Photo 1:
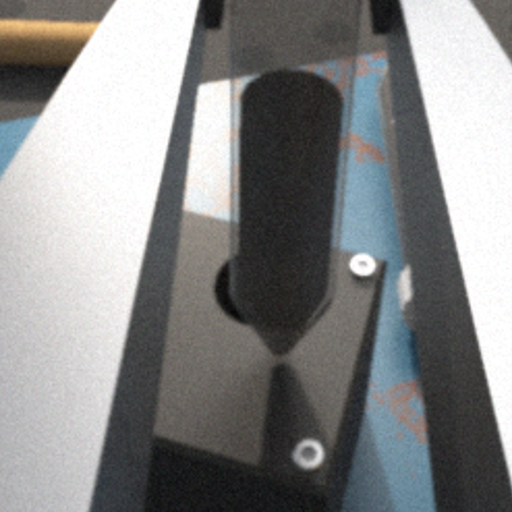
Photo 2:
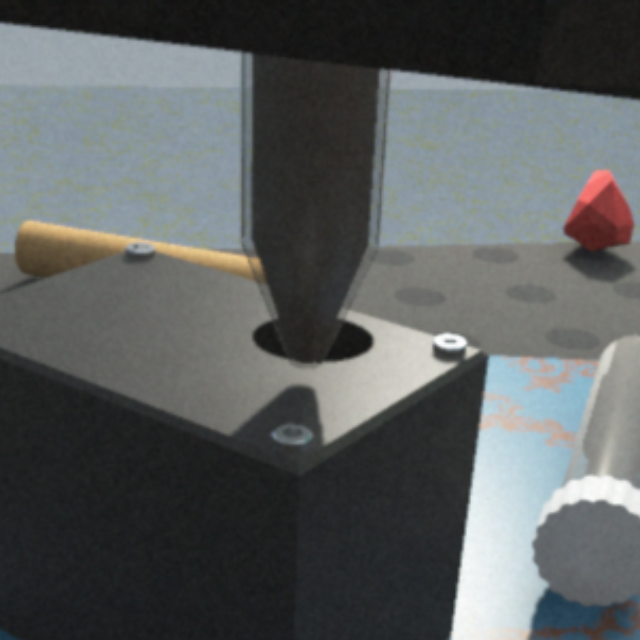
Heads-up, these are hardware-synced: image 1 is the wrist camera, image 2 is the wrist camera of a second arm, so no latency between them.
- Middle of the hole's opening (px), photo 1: x=261, y=285
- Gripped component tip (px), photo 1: x=280, y=345
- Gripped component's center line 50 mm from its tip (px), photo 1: x=288, y=178
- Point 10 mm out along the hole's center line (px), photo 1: x=262, y=257
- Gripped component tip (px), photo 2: x=305, y=362
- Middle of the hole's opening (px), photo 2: x=313, y=338
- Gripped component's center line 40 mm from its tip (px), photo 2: x=314, y=108
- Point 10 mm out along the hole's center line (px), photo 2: x=315, y=284
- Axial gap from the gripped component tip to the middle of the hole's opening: 3.0 mm
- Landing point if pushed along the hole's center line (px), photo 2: x=305, y=379
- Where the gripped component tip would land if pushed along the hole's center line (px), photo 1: x=279, y=353

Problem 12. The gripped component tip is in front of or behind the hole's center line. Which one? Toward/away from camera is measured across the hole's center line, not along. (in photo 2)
In front

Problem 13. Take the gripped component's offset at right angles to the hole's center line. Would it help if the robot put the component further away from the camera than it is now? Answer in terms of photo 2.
Yes

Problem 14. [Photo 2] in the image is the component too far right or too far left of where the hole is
too far left
